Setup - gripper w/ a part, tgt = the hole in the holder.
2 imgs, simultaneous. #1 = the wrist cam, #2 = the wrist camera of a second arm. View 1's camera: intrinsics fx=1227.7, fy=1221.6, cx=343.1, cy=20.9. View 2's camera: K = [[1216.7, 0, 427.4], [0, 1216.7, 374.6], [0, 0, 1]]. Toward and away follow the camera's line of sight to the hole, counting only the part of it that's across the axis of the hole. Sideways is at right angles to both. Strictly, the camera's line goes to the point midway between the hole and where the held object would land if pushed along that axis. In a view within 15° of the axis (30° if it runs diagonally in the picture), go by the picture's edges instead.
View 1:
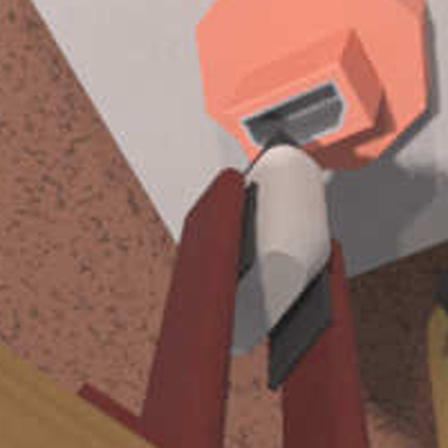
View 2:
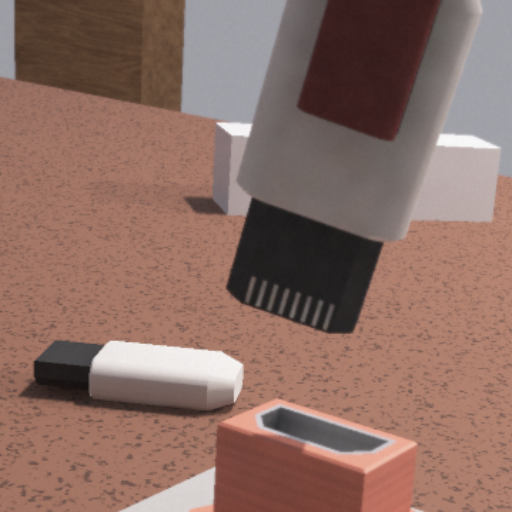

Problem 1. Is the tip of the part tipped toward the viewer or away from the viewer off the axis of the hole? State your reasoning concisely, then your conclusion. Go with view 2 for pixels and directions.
If it were straight, the part would be seen about 74° from end-on
It's seen about 69° from end-on
Its tail end leans 74 - 69 = 5° toward the viewer, so its tip points away from the viewer
So: Away
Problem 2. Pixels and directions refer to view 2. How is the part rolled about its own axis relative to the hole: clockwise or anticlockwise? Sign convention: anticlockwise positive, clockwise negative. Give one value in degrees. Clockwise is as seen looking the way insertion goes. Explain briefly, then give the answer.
Across its tip, its midline runs from (226, 288) to (353, 332)
Matched to the hole, that would run from (239, 281) to (342, 340)
So it's rolled about 25° anticlockwise
So: 25
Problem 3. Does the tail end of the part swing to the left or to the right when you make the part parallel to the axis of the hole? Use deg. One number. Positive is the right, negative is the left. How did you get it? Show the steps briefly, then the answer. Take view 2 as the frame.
Tip at (289, 310)
20 mm back along its center line: (335, 164)
If it were straight, that would be at (300, 155)
The difference has a component of 35.1 px to the right
At about 8.19 px/mm, that's 35.1 / 8.19 = 4.3 mm
Its tail end leans asin(4.3 / 20) = 12° that way, so its tip points to the left
So: -12
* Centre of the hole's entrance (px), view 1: (297, 120)
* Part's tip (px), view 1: (263, 180)
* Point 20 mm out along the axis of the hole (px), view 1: (276, 169)
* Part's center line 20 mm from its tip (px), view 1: (262, 222)
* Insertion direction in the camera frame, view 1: [0.13, -0.32, 0.94]
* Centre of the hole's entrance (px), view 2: (317, 431)
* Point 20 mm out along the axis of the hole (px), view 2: (329, 286)
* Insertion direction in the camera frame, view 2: [-0.10, 0.94, 0.32]
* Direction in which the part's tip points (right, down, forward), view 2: [-0.32, 0.87, 0.37]
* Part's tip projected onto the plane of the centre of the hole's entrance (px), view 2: (281, 427)
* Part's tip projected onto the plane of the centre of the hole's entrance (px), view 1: (281, 139)
